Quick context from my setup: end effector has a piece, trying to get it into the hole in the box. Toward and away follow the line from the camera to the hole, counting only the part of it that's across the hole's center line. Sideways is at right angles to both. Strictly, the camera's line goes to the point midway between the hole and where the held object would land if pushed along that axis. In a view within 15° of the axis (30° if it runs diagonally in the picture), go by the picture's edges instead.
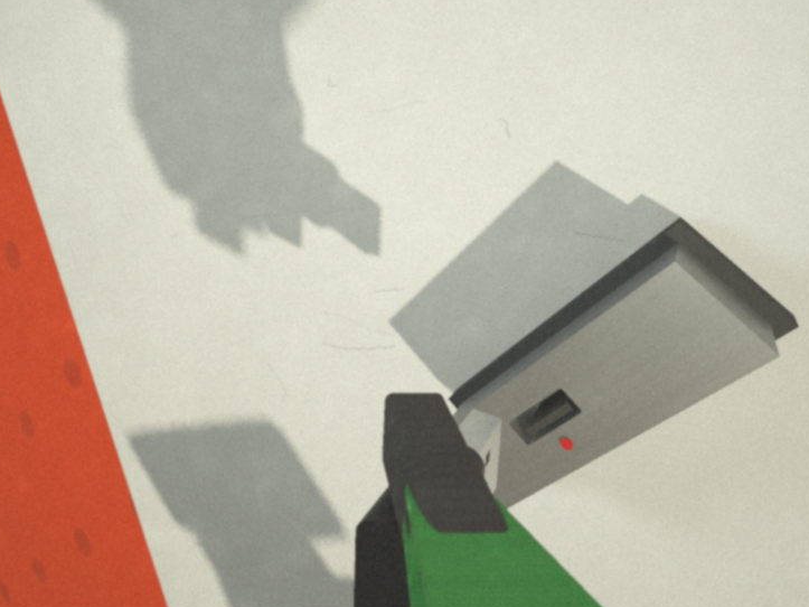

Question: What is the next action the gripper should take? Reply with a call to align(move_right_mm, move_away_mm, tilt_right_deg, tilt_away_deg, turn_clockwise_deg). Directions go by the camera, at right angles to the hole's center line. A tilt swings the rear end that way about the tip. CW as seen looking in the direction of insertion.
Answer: align(5.1, -0.2, 1, -1, 40)

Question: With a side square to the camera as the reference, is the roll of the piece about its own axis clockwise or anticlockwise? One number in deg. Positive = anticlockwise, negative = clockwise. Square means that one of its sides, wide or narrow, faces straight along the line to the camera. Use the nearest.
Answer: +23.1

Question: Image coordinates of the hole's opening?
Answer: [543, 417]

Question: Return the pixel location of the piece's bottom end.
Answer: [484, 448]

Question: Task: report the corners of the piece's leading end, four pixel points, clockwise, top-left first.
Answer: [472, 407], [502, 417], [496, 488], [467, 476]

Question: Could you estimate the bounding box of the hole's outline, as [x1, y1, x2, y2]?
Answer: [507, 387, 583, 446]

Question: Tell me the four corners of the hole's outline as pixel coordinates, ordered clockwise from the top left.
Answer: [507, 422], [560, 387], [583, 411], [527, 446]

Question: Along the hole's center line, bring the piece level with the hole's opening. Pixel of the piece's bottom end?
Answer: [515, 400]
